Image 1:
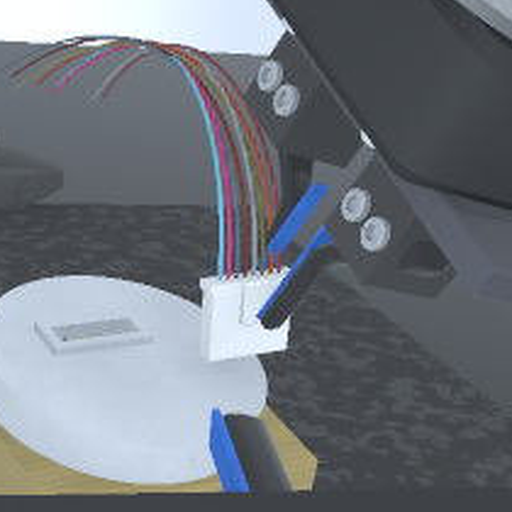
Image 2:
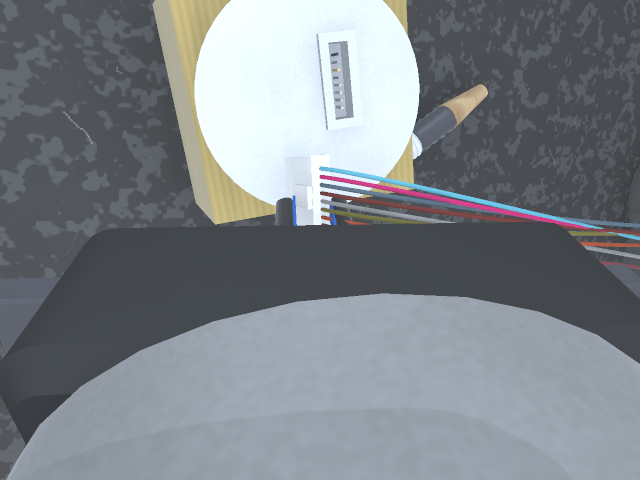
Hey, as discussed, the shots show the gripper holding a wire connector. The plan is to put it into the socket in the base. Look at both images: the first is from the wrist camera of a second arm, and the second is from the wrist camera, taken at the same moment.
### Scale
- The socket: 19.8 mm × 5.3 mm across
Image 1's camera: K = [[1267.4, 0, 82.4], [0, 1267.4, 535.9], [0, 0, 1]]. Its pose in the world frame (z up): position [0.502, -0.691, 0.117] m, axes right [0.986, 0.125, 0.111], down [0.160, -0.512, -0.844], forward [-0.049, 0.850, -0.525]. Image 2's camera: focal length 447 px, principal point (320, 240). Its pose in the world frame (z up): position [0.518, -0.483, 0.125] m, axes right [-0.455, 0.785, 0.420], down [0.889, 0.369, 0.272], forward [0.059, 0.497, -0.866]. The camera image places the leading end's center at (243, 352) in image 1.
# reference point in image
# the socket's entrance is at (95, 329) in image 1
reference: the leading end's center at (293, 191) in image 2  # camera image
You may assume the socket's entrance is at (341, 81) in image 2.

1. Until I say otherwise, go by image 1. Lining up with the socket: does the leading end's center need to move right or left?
Left

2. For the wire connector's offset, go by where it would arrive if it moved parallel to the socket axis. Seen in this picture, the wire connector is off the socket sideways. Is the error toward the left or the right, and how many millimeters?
Toward the right, 32.2 mm

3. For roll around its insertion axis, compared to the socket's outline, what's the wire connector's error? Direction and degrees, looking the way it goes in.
Clockwise 7°

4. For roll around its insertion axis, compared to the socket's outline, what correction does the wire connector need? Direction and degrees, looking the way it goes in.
Counterclockwise 7°

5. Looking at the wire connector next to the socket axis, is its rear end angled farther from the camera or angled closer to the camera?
Farther

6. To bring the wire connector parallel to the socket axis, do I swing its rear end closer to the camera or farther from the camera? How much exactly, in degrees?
Closer, 7 degrees

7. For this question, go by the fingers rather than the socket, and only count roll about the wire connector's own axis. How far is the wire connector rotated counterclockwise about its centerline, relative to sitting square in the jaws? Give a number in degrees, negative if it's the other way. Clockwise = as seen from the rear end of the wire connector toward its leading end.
2
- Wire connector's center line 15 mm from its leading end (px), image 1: (248, 287)
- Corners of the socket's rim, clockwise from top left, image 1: (50, 327), (127, 317), (139, 331), (61, 341)
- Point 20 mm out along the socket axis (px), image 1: (115, 248)
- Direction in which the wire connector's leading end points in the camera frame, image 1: [-0.01, 0.85, 0.53]
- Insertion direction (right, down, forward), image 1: [-0.20, 0.73, 0.65]
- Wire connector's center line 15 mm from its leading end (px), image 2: (317, 196)
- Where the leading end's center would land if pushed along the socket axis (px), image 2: (292, 189)
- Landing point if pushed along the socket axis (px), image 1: (240, 360)
